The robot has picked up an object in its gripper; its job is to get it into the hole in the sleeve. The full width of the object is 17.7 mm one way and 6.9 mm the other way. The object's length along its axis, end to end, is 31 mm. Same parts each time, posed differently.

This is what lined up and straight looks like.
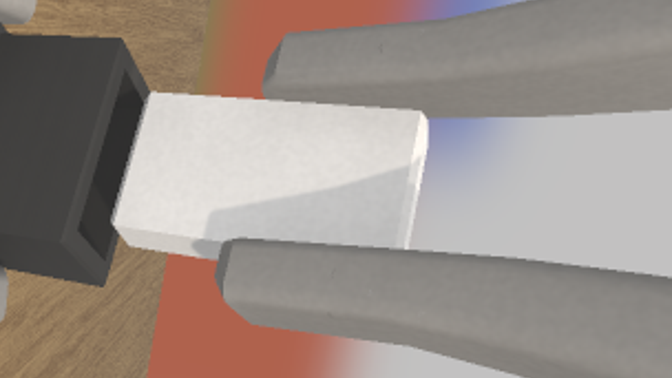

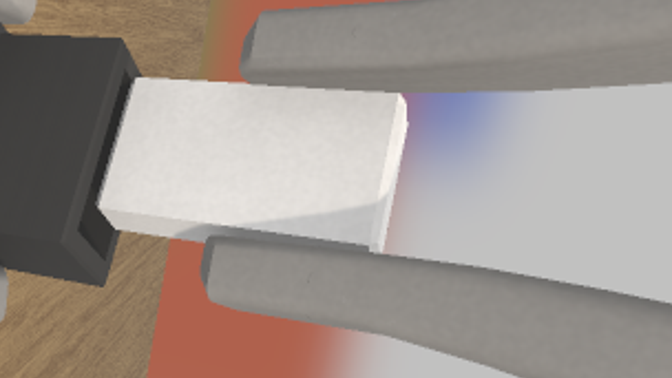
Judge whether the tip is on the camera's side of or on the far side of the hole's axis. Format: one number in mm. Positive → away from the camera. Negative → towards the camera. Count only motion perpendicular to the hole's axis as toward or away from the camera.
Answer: +0.7
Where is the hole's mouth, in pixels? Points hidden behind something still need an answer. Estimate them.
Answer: (115, 166)
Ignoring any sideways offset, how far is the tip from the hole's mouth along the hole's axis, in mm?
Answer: 0.2 mm

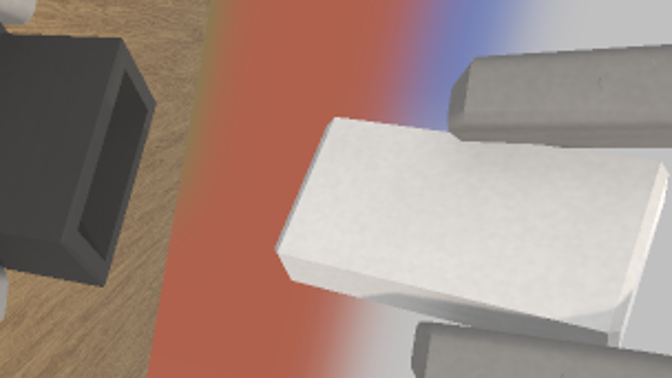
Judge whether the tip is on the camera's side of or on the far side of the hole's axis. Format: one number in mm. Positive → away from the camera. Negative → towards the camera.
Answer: +1.9
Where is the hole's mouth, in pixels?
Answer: (115, 166)
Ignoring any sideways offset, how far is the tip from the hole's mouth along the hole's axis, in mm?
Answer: 22.6 mm
